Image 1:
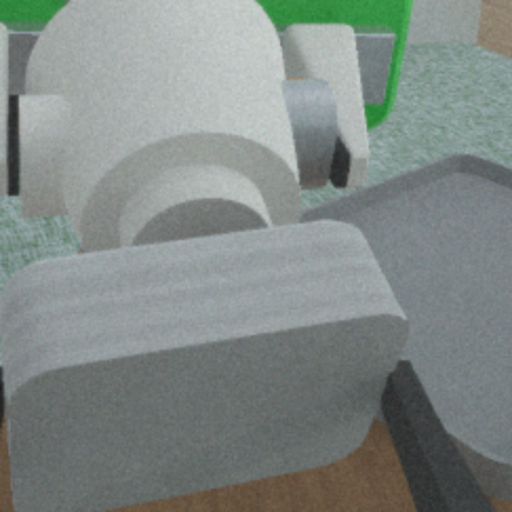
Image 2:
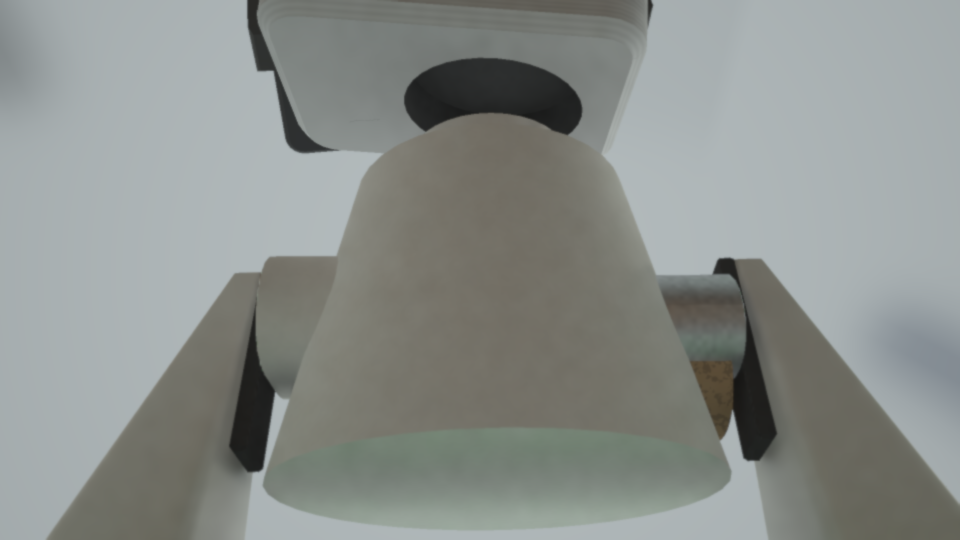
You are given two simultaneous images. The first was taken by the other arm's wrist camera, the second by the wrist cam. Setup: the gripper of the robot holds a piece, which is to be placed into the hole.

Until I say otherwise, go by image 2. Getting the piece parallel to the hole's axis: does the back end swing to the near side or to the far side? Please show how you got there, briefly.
If it were straight, the piece would be seen about 63° from end-on
It's seen about 55° from end-on
Its back end leans 63 - 55 = 8° to the near side, so its tip points to the far side
=> far side
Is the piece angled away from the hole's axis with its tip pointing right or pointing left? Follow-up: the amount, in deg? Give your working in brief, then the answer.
Tip at (488, 163)
30 mm back along its center line: (493, 358)
If it were straight, that would be at (472, 367)
The difference has a component of 19.7 px right
At about 7.73 px/mm, that's 19.7 / 7.73 = 2.5 mm
Its back end leans asin(2.5 / 30) = 5° that way, so its tip points left
=> left, 5°
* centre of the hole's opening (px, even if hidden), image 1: (217, 304)
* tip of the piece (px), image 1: (200, 254)
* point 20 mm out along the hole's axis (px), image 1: (183, 198)
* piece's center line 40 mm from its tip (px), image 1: (161, 103)
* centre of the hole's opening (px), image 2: (492, 110)
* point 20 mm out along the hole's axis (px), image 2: (482, 234)
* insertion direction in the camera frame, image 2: [0.07, -0.94, 0.33]
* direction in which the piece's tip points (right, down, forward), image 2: [-0.01, -0.89, 0.46]
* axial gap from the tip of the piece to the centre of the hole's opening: 9.0 mm
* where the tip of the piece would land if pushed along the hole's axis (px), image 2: (492, 109)
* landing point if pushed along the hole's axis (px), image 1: (217, 305)
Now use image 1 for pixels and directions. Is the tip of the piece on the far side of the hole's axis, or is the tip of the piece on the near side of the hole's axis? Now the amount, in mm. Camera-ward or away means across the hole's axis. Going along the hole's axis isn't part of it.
far side, 0.2 mm
